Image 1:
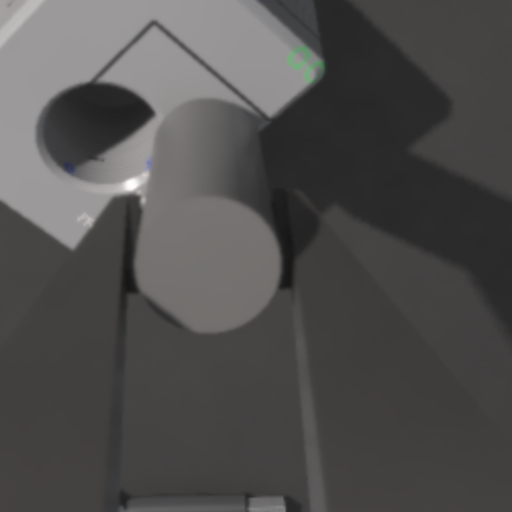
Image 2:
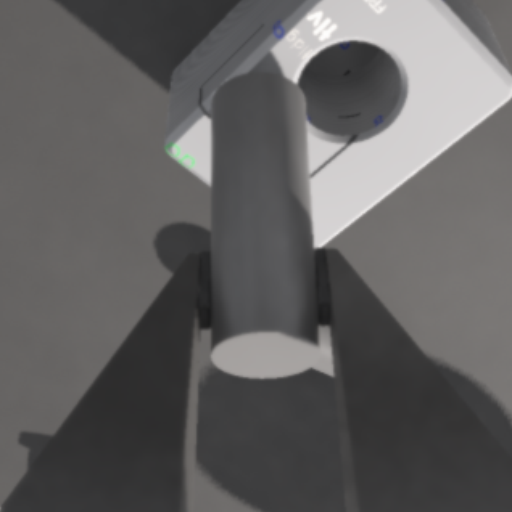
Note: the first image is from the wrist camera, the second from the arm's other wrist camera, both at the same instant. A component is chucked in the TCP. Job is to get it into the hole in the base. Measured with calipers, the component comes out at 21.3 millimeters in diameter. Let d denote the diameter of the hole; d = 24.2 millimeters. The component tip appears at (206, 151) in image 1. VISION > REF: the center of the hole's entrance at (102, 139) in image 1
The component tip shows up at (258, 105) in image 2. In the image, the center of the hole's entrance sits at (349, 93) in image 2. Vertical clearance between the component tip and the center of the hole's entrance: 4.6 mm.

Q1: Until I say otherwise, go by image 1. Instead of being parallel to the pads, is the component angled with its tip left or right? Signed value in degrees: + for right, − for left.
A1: 0
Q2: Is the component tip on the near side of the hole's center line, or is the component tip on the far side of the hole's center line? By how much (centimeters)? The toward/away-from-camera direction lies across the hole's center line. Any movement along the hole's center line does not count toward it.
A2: near side, 0.16 cm
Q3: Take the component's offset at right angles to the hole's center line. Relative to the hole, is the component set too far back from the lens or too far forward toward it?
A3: Too far forward toward the lens, 1.6 mm.
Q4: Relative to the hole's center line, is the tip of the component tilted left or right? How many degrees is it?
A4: right, 2°
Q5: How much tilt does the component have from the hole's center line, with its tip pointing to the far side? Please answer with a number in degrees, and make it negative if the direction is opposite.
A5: 19
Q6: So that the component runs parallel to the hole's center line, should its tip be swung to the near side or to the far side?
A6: near side
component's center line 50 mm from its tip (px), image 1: (207, 236)
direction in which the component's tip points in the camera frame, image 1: [0.03, -0.39, 0.92]
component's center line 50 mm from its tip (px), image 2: (264, 299)
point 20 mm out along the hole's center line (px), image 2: (358, 139)
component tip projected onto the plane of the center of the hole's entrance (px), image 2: (257, 95)
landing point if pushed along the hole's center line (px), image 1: (206, 138)
